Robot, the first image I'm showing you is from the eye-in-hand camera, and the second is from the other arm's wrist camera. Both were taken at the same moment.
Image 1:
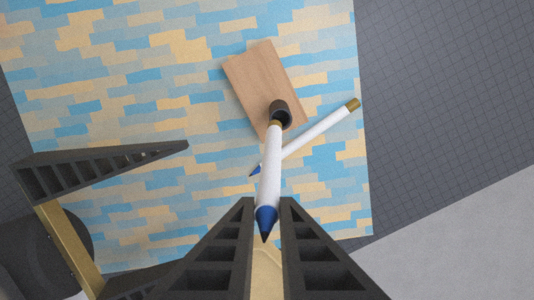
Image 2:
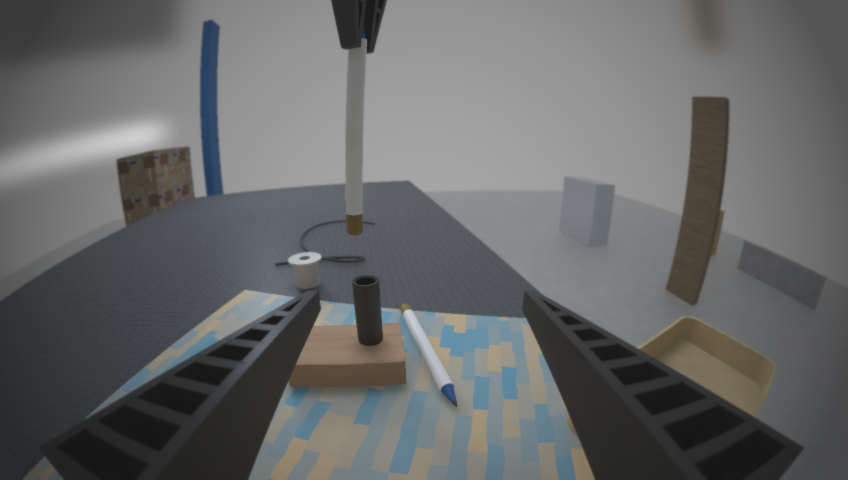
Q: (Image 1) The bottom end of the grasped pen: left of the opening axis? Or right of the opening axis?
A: Left
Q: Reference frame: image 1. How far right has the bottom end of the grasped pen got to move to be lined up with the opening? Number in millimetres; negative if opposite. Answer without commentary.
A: 5.3
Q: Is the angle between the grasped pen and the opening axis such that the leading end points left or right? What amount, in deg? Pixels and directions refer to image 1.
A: Right, 2.8°
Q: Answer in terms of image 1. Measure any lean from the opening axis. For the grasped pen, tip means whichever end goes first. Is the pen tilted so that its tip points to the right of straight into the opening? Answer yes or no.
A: yes
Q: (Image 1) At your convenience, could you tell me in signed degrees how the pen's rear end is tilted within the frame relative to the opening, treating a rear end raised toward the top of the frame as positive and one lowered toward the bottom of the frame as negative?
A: -4.4°
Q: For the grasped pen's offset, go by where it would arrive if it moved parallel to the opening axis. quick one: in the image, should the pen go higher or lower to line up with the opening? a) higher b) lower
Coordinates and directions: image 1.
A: b
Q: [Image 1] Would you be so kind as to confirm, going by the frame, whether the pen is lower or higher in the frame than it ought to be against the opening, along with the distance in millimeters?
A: Higher, 2.1 mm
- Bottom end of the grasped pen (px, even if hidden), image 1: (274, 126)
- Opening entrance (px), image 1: (280, 119)
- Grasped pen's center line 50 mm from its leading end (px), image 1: (272, 153)
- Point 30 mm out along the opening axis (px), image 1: (282, 128)
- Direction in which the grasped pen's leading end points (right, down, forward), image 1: [0.05, -0.36, 0.93]
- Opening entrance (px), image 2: (365, 280)
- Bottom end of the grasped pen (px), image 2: (354, 233)
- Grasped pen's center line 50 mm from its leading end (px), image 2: (354, 148)
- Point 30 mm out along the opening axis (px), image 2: (362, 235)
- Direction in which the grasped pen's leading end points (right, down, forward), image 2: [-0.05, 0.92, 0.39]
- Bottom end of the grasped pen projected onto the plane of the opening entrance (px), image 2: (358, 282)
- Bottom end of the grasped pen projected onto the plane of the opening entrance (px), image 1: (273, 116)
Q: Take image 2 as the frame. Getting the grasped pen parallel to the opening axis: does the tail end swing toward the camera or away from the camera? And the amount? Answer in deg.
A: Away, 4.7°
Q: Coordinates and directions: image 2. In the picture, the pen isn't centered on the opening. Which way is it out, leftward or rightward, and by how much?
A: Leftward, 4.6 mm
